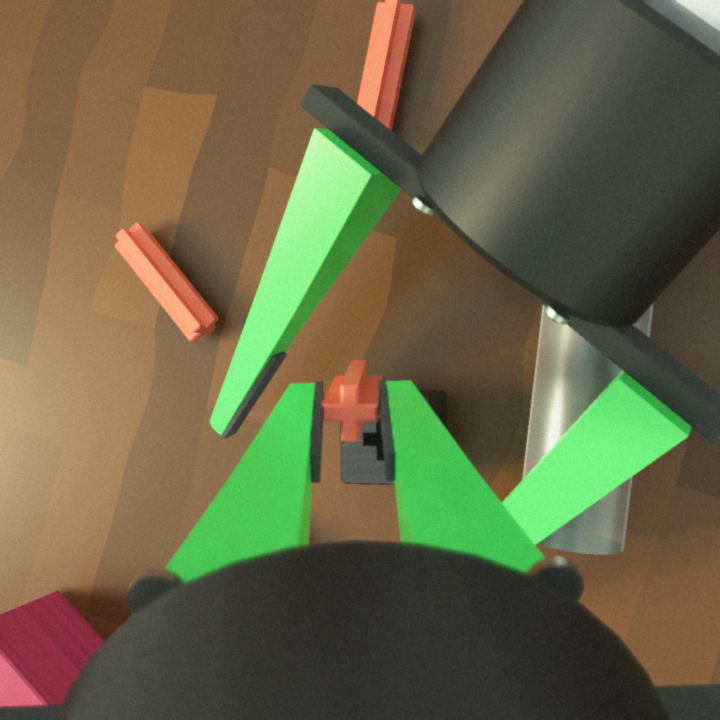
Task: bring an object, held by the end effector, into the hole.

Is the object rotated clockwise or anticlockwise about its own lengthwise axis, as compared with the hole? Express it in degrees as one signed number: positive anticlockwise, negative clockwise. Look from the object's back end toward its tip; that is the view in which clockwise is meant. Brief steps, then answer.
Across its tip, its midline runs from (338, 382) to (379, 382)
Matched to the hole, that would run from (338, 383) to (379, 381)
So it's rolled about 2° clockwise
Answer: -2
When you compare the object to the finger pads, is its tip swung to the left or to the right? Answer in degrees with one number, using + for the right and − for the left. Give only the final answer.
3
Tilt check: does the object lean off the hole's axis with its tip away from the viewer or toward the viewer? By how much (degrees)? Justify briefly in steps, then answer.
Tip at (358, 382)
30 mm back along its center line: (352, 403)
If it were straight, that would be at (314, 386)
The difference has a component of 31.2 px toward the viewer
At about 4.77 px/mm, that's 31.2 / 4.77 = 6.5 mm
Its back end leans asin(6.5 / 30) = 13° that way, so its tip points away from the viewer
Answer: 13° away
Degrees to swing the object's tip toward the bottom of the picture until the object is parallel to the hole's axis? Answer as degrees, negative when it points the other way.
10
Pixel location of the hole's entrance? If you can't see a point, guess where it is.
(383, 439)
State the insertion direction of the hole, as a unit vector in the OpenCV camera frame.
[0.29, 0.00, 0.96]
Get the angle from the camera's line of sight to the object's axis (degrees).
9
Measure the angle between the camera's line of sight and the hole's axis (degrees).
16
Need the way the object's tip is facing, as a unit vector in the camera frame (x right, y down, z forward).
[0.04, -0.12, 0.99]
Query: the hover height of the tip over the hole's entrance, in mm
20.0
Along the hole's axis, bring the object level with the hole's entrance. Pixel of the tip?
(381, 380)
